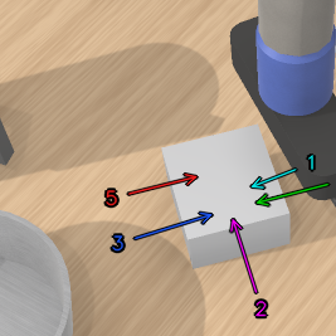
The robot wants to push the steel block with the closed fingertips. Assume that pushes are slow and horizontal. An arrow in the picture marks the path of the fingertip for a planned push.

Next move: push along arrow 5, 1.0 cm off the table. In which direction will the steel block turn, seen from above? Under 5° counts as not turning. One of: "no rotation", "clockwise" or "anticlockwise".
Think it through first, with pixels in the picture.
The push goes from [128, 193] to [195, 176].
In the picture, it goes mostly right.
The center of mass is at [225, 195]. Projected to the push's height, it's at [226, 203].
The push's line passes above the center of mass.
Pushing right, above the center of mass, turns it clockwise.
Answer: clockwise
